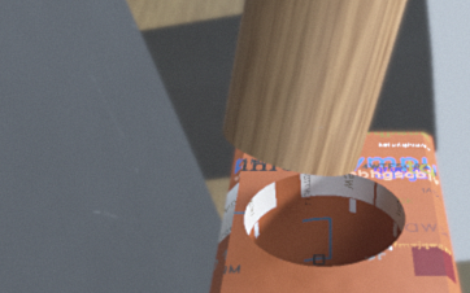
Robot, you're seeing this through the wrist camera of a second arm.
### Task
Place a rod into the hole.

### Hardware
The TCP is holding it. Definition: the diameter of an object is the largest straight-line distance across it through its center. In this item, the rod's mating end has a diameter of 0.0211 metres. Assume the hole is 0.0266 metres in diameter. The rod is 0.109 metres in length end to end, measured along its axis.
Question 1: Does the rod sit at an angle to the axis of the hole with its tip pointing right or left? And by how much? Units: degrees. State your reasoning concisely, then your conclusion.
Tip at (291, 146)
10 mm back along its center line: (306, 79)
If it were straight, that would be at (287, 81)
The difference has a component of 19.0 px right
At about 6.98 px/mm, that's 19.0 / 6.98 = 2.7 mm
Its back end leans asin(2.7 / 10) = 16° that way, so its tip points left
Answer: left, 16 degrees
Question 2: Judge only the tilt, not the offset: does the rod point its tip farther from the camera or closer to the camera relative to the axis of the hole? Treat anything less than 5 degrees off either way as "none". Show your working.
If it were straight, the rod would be seen about 60° from end-on
It's seen about 72° from end-on
Its back end leans 72 - 60 = 12° farther from the camera, so its tip points closer to the camera
Answer: closer
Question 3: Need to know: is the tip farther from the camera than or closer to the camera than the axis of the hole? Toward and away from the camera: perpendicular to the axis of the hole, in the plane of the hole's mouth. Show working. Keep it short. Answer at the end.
Tip at (291, 146), hole at (325, 215)
Gap along the axis ≈ 11.7 mm
Pushed straight in, it lands at (294, 210)
Its miss has a component of 5.7 px farther from the camera
Scale that way ≈ 3.55 px/mm
Offset = 5.7 / 3.55 = 1.6 mm
Answer: farther
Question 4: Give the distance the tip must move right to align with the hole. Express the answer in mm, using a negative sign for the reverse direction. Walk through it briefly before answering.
Tip at (291, 146), hole at (325, 215)
Gap along the axis ≈ 11.7 mm
Pushed straight in, it lands at (294, 210)
Its miss has a component of 30.2 px left
Scale that way ≈ 6.03 px/mm
Offset = 30.2 / 6.03 = 5.0 mm
Answer: +5.0
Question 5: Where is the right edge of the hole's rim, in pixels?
(405, 213)
